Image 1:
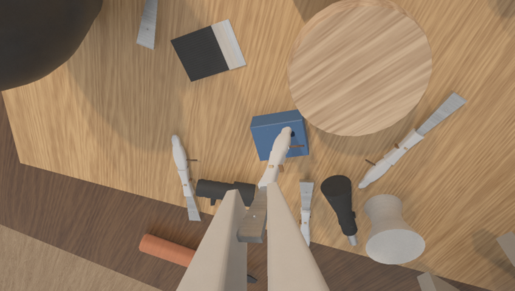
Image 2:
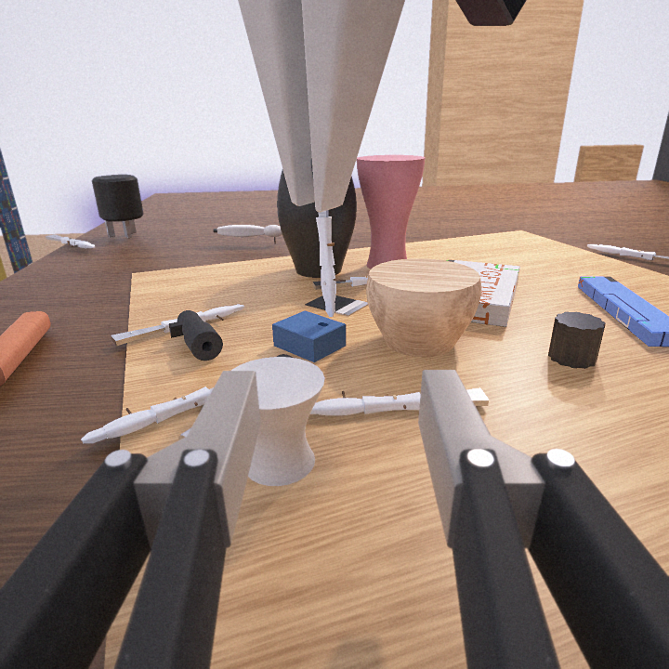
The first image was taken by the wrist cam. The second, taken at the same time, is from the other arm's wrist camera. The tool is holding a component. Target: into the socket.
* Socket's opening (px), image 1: (289, 134)
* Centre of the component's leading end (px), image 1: (287, 127)
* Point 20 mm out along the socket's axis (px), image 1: (288, 155)
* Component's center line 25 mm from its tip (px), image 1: (279, 152)
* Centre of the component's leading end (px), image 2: (330, 316)
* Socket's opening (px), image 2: (323, 324)
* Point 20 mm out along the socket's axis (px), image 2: (322, 288)
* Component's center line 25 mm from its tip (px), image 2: (327, 269)
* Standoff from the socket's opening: 2.5 mm
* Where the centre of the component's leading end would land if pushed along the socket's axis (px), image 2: (331, 320)
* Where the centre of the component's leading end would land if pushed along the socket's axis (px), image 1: (287, 125)
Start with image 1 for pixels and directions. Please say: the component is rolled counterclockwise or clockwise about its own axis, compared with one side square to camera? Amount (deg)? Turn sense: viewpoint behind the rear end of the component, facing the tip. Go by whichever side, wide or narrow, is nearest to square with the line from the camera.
Unclear from this view: probably between 7.0° counterclockwise and 39.0° counterclockwise. A closer look or another angle would help.
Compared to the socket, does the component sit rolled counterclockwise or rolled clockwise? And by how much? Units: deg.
Unclear from this view: probably between 15.0° clockwise and 14.0° counterclockwise. I'd look again from closer, or from another side.
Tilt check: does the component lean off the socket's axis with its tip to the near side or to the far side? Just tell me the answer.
Far side
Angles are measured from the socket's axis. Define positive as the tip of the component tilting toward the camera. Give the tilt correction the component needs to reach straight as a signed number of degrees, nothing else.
1.8
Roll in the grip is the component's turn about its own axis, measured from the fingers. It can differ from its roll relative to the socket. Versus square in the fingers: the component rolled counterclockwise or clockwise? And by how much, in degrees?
Hard to tell from this view: somewhere between 10.0° clockwise and 18.0° counterclockwise. I'd look again from closer, or from another side.
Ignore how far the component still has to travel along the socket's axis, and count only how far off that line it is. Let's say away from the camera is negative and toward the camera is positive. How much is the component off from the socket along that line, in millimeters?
+5.9 mm
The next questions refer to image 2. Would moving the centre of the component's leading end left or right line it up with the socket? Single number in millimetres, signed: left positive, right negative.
+4.2
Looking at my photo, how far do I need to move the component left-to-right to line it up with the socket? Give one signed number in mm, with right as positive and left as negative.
-4.2 mm
